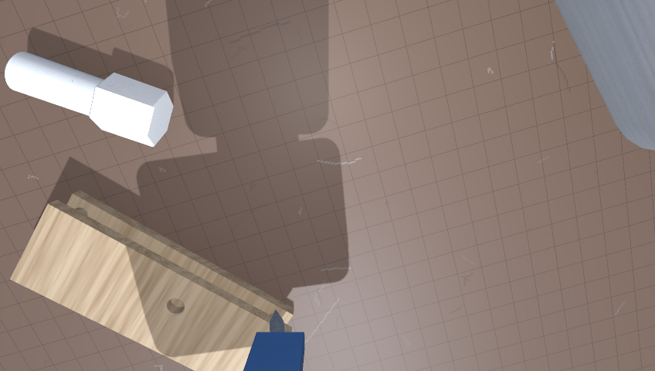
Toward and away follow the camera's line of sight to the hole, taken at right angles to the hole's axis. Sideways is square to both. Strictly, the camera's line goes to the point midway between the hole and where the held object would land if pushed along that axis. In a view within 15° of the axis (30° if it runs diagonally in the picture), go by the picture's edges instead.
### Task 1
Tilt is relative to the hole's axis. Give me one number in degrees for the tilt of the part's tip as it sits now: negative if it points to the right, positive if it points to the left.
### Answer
+8°
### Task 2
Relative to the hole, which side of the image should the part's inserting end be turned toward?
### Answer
Right
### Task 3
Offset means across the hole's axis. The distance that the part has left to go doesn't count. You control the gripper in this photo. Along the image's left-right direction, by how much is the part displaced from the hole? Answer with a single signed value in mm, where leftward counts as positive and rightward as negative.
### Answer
-33 mm
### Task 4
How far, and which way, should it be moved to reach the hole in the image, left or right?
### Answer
33 mm left
